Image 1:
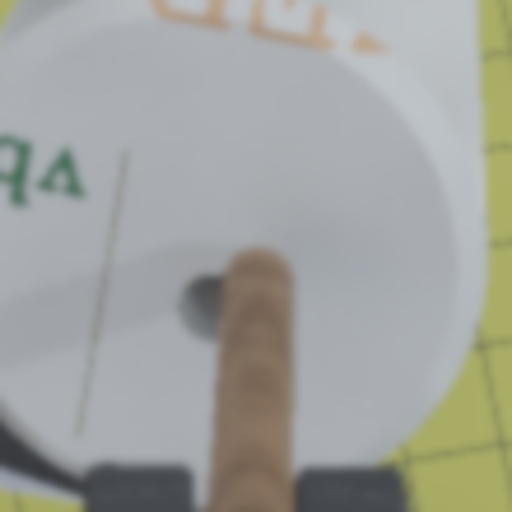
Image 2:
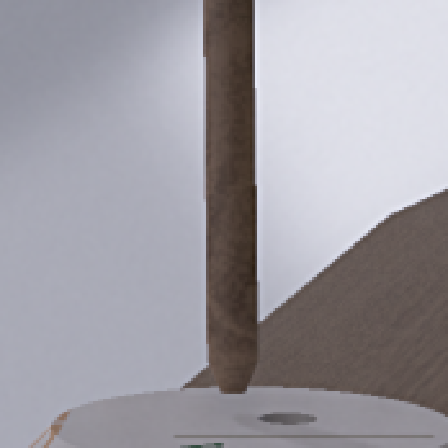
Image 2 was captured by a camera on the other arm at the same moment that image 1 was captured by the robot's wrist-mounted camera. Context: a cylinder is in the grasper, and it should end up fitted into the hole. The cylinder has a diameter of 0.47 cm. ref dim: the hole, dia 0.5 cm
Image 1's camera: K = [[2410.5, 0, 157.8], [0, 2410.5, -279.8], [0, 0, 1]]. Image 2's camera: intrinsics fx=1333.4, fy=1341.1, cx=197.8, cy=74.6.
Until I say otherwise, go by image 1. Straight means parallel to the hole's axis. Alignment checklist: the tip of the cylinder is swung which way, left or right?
left
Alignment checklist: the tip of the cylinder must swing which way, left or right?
right
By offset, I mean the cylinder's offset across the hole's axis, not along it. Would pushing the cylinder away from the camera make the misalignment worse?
No
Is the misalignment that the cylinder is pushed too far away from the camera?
No
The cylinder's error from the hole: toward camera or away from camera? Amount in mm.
Toward camera, 4.7 mm.
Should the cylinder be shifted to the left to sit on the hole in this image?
Yes
